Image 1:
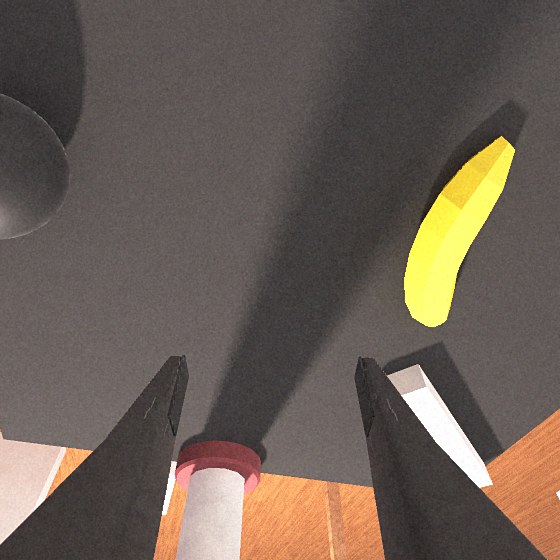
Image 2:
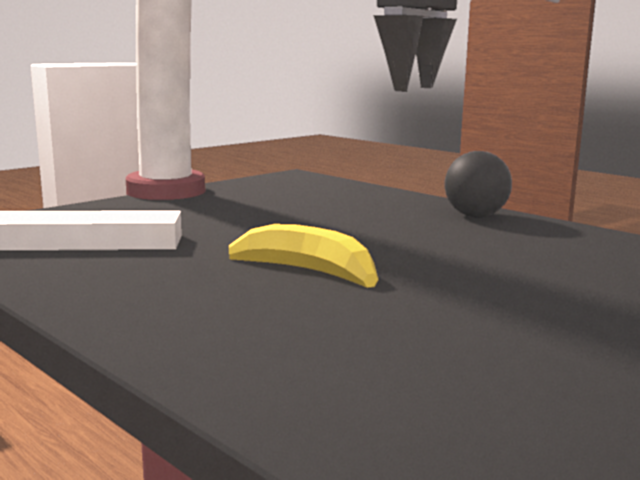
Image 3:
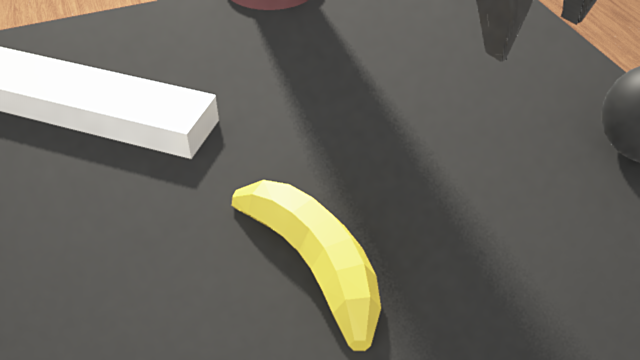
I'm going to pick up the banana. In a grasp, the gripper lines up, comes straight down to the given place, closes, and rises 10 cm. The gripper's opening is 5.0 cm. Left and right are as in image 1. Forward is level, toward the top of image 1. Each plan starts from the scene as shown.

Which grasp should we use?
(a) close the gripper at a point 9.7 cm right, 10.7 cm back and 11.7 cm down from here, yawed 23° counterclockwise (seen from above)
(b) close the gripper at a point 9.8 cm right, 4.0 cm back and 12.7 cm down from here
(b)
